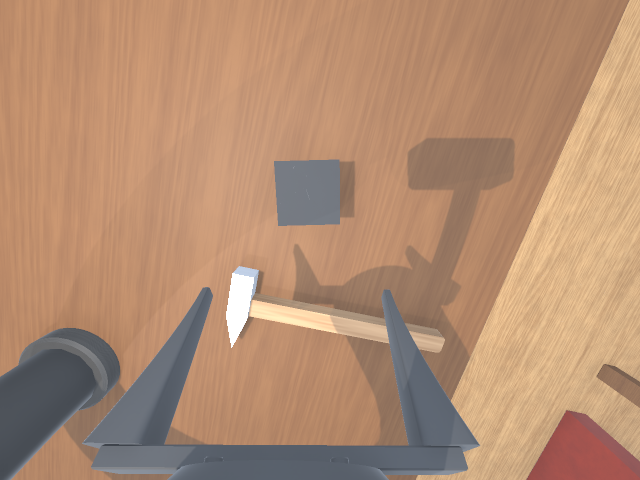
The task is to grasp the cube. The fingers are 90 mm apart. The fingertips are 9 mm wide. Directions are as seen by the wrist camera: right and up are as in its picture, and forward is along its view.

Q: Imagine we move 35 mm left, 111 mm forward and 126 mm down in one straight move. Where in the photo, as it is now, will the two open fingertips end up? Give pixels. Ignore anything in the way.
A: (224, 398) and (318, 399)

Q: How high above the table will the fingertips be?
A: 41 mm

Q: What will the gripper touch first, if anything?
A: Nothing
